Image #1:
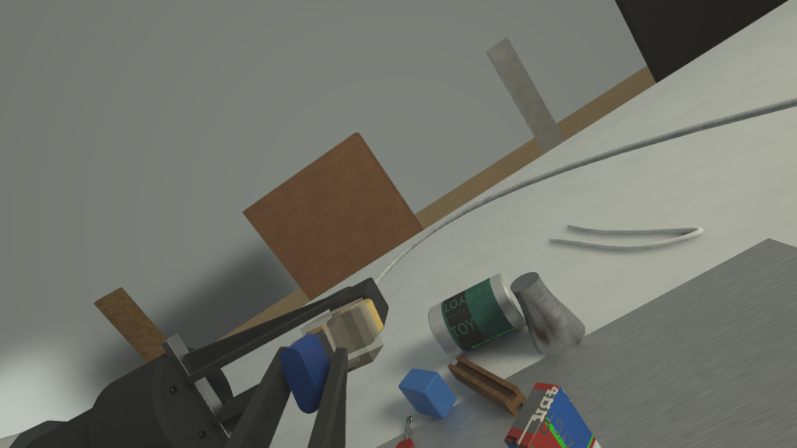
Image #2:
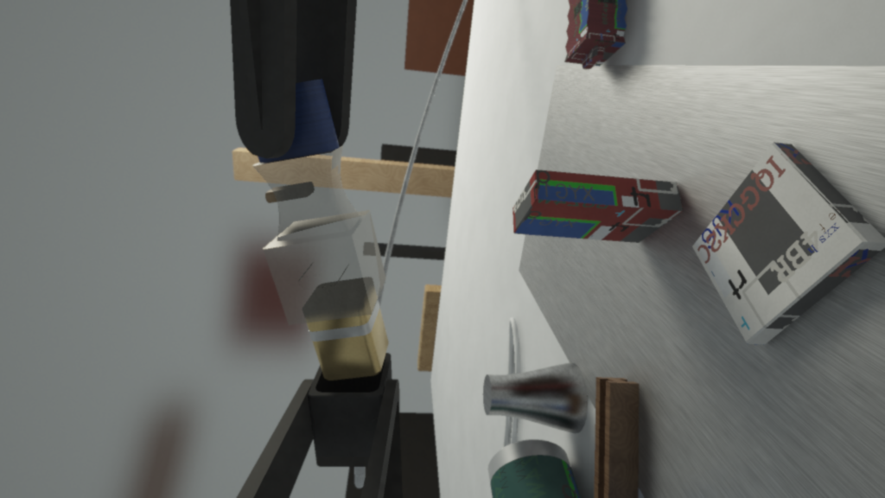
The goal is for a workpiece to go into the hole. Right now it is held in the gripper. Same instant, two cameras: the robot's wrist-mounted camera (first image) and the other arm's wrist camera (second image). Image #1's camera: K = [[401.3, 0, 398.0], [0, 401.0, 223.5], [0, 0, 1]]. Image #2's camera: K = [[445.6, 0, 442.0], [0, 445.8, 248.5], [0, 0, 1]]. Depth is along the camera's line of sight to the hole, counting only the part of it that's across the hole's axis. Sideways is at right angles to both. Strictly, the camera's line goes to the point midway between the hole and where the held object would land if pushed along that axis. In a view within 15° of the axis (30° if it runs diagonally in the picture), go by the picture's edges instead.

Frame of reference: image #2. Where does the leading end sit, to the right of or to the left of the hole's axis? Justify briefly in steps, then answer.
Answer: Leading end at [358, 360], hole at [351, 372]
Gap along the axis ≈ 2.5 mm
Pushed straight in, it lands at [358, 366]
Its miss has a component of 7.2 px to the right
Scale that way ≈ 2.69 px/mm
Offset = 7.2 / 2.69 = 2.7 mm
=> Right

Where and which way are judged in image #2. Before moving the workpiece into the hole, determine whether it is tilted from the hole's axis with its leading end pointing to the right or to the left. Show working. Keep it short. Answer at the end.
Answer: Leading end at [358, 360]
50 mm back along its center line: [323, 239]
If it were straight, that would be at [348, 237]
The difference has a component of 24.9 px to the left
At about 2.99 px/mm, that's 24.9 / 2.99 = 8.3 mm
Its tail end leans asin(8.3 / 50) = 10° that way, so its leading end points to the right
=> Right

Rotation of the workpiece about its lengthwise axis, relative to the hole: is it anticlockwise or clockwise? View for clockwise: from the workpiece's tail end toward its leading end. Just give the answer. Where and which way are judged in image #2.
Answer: Clockwise

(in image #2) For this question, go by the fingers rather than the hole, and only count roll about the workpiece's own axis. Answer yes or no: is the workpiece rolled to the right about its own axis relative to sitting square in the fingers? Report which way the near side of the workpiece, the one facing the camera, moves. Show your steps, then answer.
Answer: Across its leading end, its midline runs from [332, 364] to [384, 357]
Square in the fingers, that would run from [338, 356] to [379, 365]
So it's rolled about 26° to the right
=> Yes

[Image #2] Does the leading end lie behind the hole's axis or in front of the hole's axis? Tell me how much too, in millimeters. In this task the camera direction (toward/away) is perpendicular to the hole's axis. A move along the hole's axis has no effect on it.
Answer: Behind, 3.3 mm

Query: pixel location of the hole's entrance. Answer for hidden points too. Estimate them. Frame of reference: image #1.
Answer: [356, 318]

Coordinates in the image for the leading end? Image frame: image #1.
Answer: [362, 319]

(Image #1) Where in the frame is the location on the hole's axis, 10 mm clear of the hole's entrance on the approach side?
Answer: [353, 324]

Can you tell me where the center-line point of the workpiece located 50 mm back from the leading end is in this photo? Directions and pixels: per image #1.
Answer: [338, 342]

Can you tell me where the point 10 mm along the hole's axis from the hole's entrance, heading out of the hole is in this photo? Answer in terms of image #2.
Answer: [350, 349]

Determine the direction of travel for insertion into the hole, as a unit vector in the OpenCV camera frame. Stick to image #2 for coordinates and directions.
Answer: [0.00, 0.94, 0.35]

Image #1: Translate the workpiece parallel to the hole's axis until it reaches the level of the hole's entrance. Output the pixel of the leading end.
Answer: [363, 318]

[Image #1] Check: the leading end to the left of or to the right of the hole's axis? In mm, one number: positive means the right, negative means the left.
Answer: 3.8

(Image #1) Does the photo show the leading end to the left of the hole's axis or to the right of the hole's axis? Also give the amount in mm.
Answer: Right, 3.8 mm
